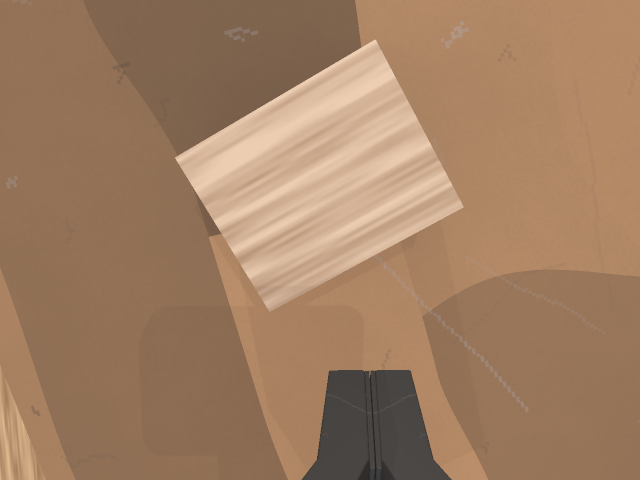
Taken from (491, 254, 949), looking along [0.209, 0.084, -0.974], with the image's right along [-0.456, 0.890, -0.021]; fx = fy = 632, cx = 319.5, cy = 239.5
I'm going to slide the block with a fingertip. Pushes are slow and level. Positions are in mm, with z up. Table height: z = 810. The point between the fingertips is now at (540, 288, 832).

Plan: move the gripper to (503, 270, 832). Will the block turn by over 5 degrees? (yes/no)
yes

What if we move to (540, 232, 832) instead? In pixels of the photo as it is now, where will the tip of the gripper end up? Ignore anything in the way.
(114, 270)
